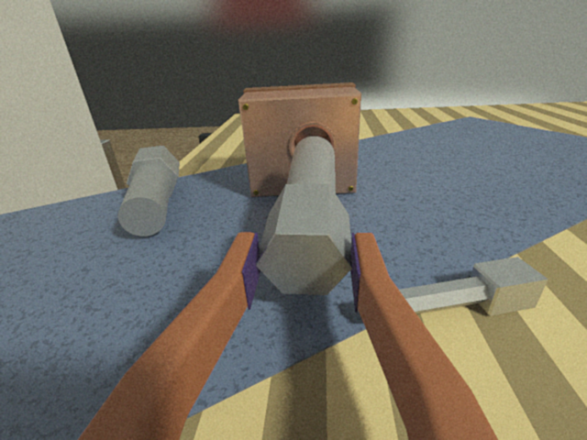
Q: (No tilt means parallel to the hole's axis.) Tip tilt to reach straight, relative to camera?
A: 6.3° away from the camera.

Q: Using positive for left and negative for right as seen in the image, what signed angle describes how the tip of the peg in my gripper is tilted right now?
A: -6.2°

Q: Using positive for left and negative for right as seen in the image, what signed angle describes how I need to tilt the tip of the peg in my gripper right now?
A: 6.2°
